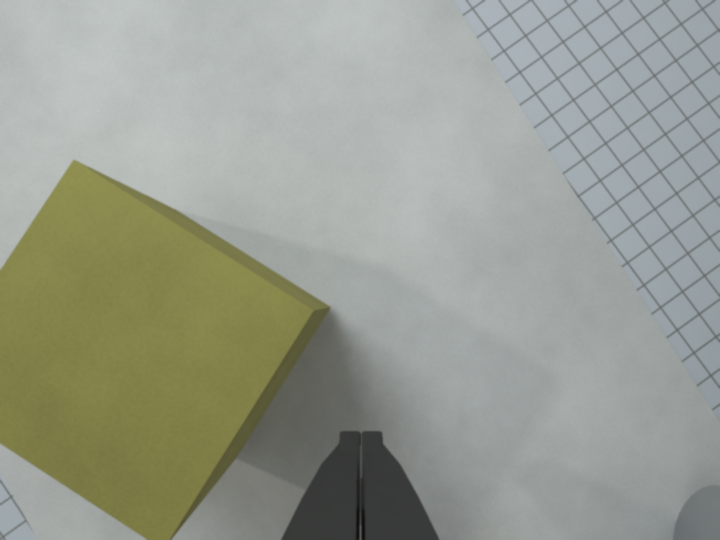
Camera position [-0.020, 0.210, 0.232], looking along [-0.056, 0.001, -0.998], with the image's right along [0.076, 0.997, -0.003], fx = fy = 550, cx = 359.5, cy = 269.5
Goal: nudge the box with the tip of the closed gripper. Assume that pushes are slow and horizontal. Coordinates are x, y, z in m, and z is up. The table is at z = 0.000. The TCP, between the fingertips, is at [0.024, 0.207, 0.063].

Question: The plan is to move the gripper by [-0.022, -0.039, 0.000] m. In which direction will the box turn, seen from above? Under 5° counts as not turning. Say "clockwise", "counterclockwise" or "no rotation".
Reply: no rotation

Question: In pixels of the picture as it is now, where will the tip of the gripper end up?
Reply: [228, 381]

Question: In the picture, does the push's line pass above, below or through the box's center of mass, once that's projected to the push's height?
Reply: Through it

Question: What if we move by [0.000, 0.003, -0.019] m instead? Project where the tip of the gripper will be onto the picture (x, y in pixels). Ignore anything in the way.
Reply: [370, 430]

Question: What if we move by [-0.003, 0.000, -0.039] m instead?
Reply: [360, 408]
